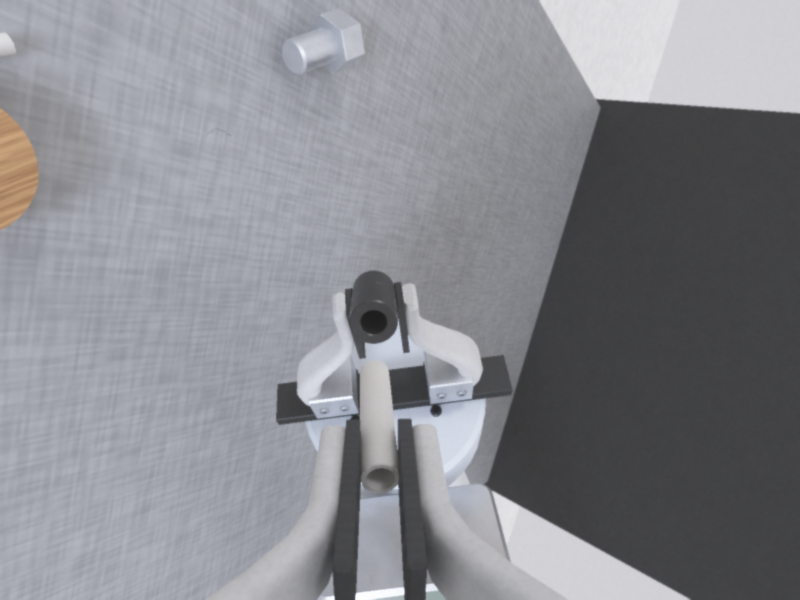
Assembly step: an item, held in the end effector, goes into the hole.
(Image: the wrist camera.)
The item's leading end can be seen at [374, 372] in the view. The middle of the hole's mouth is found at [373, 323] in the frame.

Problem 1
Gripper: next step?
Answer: Move the item 2 mm away from the viewer. Then slide it straight in.
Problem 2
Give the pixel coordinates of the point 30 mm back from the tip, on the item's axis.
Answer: [380, 475]
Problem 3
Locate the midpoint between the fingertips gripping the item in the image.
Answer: [379, 442]
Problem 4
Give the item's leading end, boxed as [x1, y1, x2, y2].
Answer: [359, 360, 388, 384]
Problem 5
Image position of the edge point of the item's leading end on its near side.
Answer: [374, 360]
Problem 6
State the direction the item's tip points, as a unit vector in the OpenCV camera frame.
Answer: [-0.08, -0.41, 0.91]
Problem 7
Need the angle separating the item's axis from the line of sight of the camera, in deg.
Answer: 33°
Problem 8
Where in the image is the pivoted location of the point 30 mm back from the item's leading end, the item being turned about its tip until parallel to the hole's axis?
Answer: [374, 473]
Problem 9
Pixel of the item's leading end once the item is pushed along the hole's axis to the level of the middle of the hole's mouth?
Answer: [374, 317]
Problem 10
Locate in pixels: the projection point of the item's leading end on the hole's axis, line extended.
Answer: [373, 379]
